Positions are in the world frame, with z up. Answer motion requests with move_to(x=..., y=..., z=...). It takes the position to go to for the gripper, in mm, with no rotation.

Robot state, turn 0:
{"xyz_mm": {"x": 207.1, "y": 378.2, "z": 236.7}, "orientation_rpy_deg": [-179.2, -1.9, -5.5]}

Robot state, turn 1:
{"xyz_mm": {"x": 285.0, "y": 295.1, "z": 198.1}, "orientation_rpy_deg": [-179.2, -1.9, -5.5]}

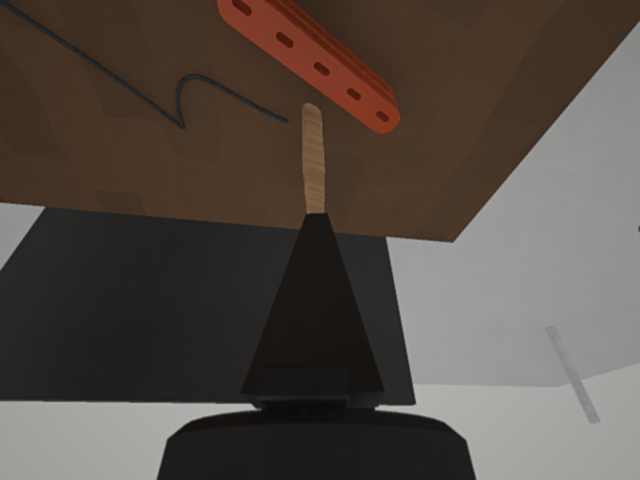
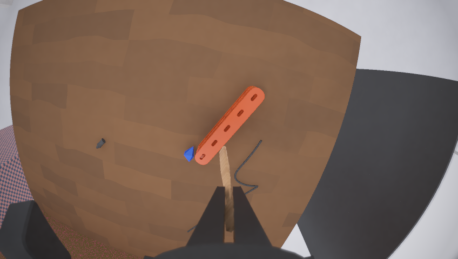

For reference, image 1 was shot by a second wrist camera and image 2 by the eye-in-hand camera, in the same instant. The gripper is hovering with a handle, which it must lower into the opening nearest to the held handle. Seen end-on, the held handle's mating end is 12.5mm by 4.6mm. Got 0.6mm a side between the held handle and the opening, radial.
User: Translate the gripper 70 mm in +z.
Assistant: move_to(x=285.0, y=295.1, z=268.1)

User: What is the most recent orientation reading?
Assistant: [-179.2, -1.9, -5.5]

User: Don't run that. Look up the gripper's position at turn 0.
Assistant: {"x": 207.1, "y": 378.2, "z": 236.7}
